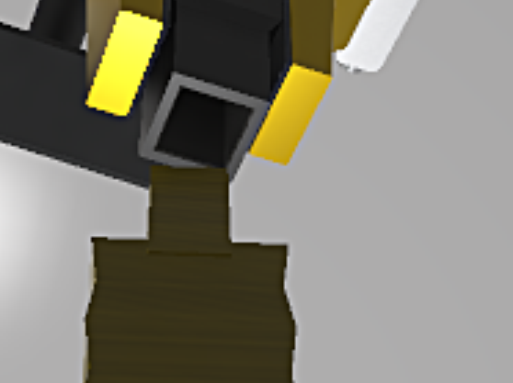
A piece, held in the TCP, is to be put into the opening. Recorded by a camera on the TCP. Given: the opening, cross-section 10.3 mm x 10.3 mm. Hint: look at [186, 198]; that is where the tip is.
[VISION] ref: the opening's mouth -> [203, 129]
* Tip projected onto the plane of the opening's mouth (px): [189, 108]
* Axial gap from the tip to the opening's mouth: 20.0 mm
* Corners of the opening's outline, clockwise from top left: [181, 87], [253, 109], [224, 169], [155, 149]
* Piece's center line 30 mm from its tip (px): [187, 341]
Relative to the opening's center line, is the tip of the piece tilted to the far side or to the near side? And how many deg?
Far side, 5 degrees
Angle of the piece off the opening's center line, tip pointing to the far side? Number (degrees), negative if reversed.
5
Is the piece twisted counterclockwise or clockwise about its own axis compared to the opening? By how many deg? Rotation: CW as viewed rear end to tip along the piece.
Counterclockwise, 17 degrees
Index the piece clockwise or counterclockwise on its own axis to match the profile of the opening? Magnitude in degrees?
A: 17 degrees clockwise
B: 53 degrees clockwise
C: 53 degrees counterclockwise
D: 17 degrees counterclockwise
A
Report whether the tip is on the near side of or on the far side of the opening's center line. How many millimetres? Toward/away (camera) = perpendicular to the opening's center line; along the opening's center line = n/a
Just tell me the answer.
Near side, 3.4 mm
